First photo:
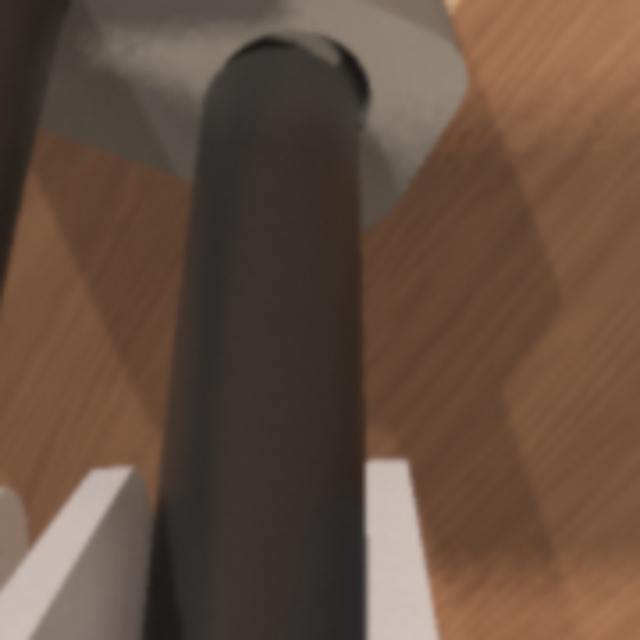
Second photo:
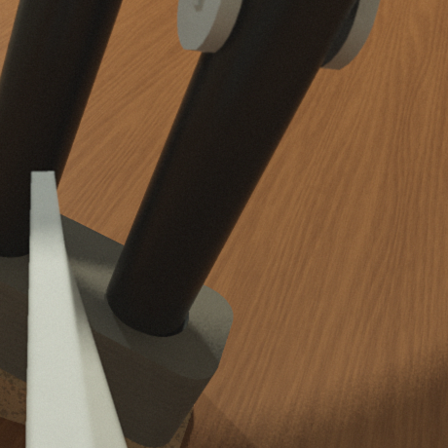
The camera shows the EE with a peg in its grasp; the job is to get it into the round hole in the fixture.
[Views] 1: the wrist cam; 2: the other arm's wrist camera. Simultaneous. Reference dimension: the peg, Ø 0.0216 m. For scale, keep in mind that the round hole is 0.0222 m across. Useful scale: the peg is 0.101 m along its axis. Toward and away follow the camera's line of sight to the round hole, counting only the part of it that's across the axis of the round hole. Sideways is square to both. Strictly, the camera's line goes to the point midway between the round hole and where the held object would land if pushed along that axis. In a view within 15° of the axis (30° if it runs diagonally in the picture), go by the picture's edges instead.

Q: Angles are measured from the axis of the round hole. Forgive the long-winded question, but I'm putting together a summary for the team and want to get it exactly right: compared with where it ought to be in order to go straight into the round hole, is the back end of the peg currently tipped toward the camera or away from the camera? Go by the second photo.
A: Toward
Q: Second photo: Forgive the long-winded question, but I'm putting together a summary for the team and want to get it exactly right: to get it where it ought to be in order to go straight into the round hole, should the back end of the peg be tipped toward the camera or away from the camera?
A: Away
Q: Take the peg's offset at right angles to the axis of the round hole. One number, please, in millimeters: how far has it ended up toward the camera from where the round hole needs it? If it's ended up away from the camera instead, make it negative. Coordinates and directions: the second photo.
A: +1.6 mm
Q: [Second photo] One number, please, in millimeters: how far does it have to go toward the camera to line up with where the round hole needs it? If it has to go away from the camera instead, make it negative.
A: -1.6 mm
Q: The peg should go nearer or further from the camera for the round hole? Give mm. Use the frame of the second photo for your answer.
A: Further, 1.6 mm.
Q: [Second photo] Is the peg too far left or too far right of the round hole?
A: left
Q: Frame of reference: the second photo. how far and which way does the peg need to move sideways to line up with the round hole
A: 1.1 mm right
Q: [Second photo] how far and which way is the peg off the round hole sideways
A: 1.1 mm left
